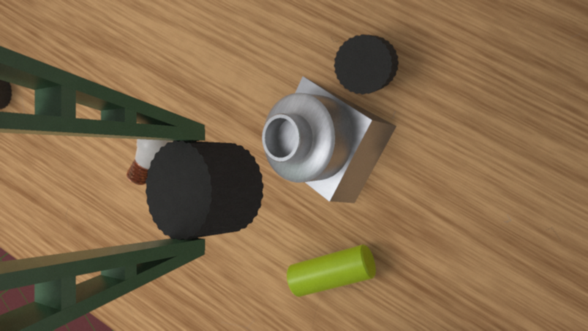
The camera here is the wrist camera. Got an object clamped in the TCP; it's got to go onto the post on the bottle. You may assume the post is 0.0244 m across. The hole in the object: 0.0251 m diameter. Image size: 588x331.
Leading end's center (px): (229, 187)
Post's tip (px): (280, 137)
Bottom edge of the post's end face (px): (281, 161)
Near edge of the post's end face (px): (299, 136)
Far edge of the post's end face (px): (262, 139)
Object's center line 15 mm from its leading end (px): (194, 189)
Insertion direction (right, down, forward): [0.60, -0.04, 0.80]
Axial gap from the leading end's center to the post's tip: 7.9 cm
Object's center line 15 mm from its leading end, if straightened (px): (194, 191)
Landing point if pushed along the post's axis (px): (352, 173)
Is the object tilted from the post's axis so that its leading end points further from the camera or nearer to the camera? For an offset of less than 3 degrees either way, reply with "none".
none
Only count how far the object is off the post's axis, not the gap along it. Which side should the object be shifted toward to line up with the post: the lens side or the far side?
the far side
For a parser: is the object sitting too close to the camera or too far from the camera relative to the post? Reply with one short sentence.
It is too close to the camera.
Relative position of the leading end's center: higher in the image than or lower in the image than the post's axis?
Lower
